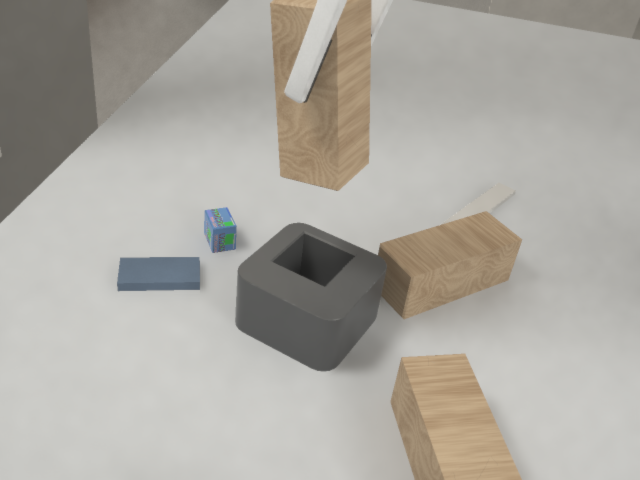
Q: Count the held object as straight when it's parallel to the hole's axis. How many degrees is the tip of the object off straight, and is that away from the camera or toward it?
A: 4°, toward the camera
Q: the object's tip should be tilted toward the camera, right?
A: no
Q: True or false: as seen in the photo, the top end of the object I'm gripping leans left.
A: True
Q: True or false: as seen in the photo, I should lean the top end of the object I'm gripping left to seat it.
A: False
